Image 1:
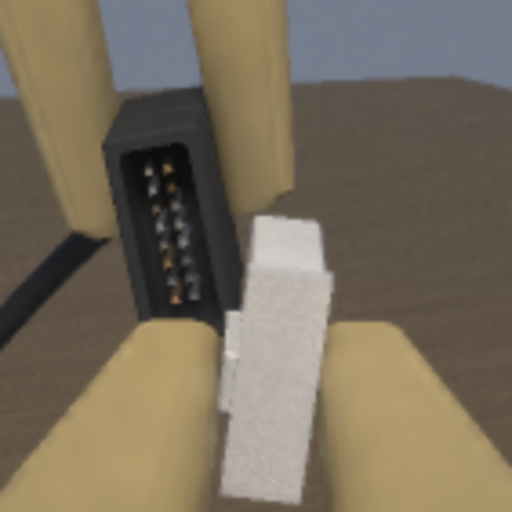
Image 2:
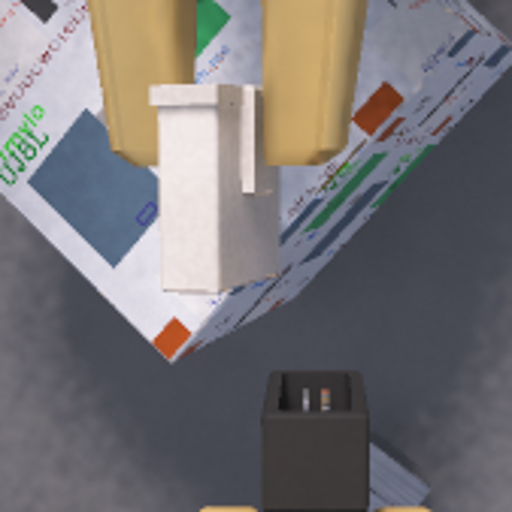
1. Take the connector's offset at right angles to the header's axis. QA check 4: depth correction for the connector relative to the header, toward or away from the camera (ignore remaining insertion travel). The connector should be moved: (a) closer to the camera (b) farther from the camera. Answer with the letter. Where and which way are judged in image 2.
a

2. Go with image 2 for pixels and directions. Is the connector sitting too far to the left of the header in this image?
Yes
